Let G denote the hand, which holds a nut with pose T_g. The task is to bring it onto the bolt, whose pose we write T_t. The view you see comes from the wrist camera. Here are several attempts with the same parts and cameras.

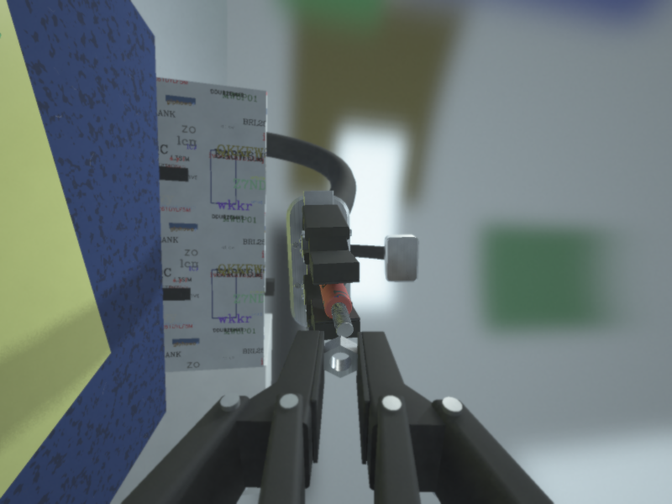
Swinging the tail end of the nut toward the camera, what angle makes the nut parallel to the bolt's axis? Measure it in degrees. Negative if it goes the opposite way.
-6
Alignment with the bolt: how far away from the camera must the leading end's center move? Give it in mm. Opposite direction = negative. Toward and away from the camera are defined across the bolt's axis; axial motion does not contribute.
-1
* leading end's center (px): (340, 351)

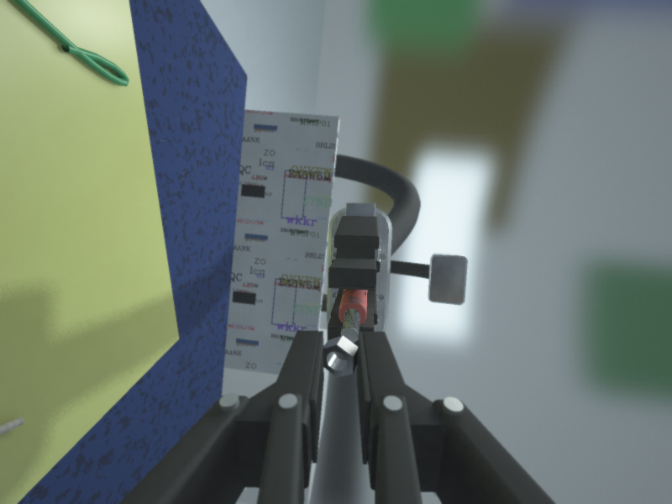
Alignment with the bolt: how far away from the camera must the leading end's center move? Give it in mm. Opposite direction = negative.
-2
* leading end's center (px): (342, 351)

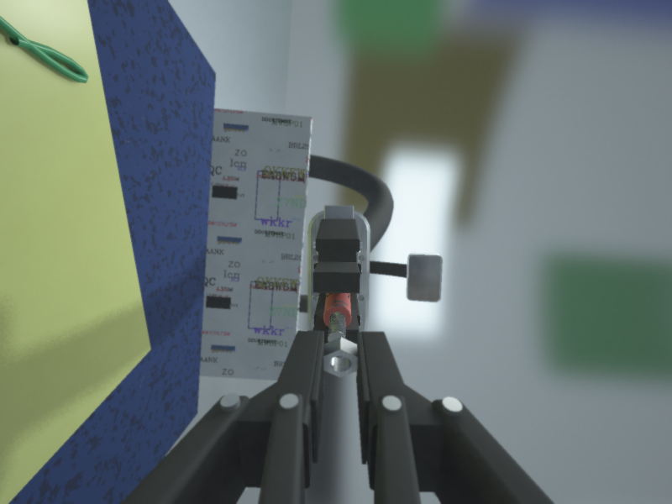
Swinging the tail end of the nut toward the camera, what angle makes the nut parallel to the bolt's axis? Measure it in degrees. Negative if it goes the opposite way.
10
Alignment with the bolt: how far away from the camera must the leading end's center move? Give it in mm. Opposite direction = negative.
1
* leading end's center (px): (340, 350)

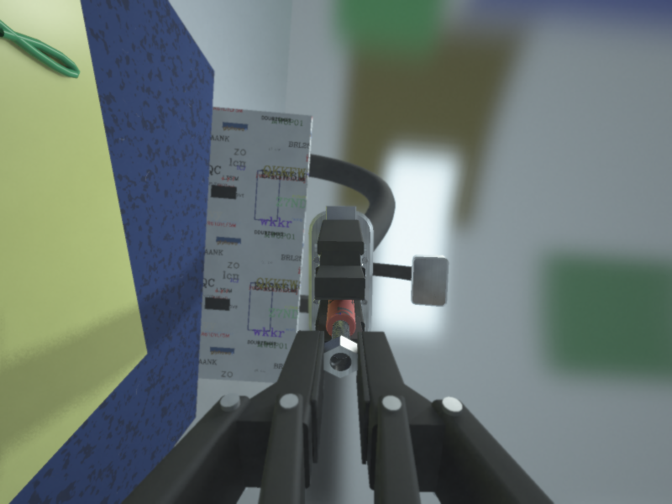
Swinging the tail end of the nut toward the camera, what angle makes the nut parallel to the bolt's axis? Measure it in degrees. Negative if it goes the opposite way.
0
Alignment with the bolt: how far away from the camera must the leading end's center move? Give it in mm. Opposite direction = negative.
0
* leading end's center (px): (340, 351)

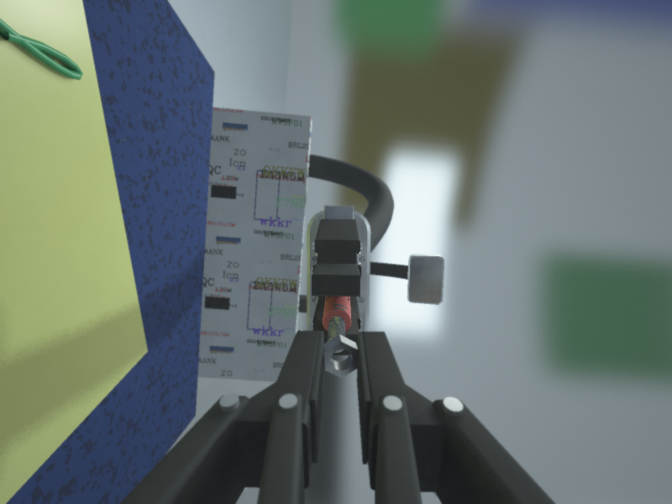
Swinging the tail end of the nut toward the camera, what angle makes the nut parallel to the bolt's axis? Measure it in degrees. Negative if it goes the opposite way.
-9
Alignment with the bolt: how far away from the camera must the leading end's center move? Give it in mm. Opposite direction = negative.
0
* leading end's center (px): (339, 351)

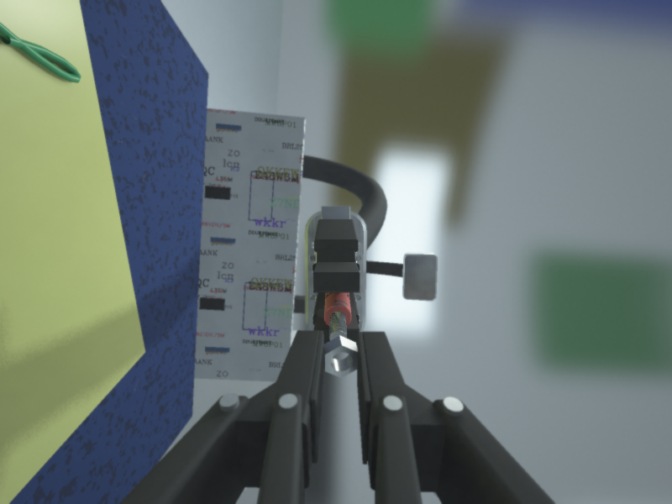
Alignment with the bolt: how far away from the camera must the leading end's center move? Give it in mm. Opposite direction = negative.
1
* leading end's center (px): (339, 351)

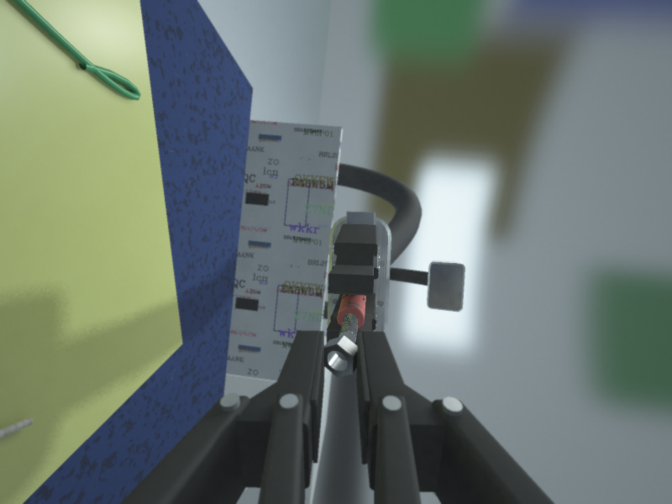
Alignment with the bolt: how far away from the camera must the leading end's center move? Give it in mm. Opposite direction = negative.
2
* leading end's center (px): (344, 351)

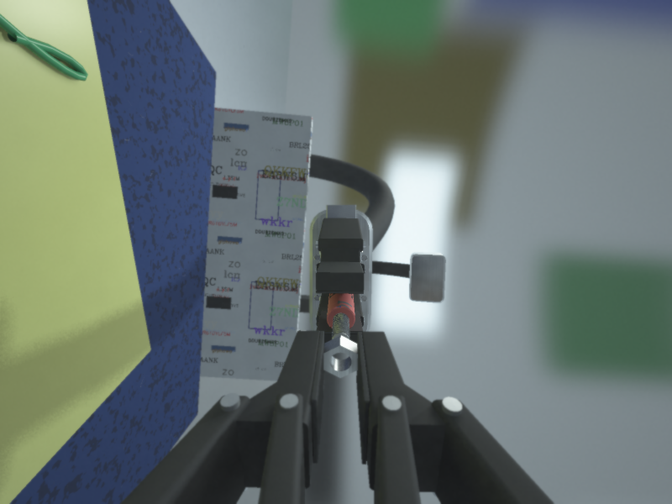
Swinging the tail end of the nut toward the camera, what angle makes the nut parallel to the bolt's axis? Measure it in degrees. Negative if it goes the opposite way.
0
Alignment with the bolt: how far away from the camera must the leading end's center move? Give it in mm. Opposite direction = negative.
0
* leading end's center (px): (340, 351)
